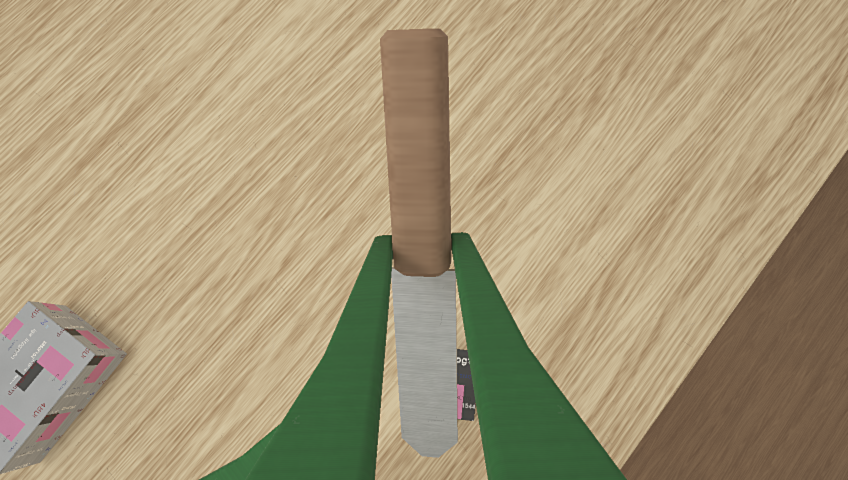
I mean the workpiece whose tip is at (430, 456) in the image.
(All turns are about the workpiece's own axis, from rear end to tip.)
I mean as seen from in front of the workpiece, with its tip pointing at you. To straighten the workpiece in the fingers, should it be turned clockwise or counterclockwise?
clockwise

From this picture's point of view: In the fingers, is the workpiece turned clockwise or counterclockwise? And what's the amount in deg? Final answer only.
10° clockwise
